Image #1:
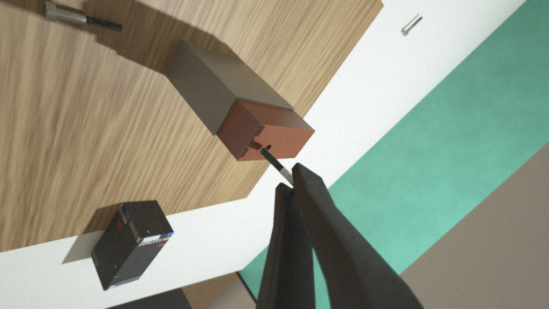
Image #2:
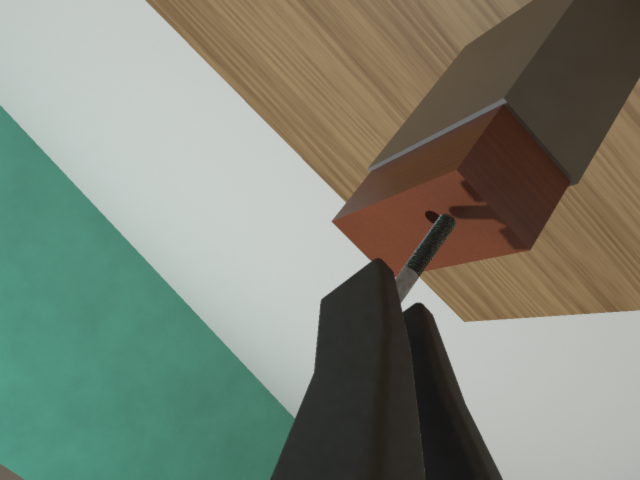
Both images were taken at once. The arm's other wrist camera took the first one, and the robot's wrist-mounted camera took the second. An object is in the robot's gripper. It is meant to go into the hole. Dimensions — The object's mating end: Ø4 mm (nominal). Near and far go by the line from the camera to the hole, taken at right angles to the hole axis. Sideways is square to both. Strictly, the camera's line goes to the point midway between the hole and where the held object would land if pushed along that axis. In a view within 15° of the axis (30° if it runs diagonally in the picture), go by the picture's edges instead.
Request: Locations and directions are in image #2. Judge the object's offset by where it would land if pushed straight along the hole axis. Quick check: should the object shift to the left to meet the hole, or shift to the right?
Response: It should shift to the left.
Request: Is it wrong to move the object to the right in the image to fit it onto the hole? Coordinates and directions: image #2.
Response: Yes
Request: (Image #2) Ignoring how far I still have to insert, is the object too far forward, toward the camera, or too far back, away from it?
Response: It's too far forward.
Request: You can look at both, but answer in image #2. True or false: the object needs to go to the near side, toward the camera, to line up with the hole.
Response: False
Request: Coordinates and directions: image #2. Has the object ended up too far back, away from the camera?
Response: No
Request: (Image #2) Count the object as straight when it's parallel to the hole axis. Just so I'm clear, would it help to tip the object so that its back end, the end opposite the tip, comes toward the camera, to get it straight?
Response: Yes
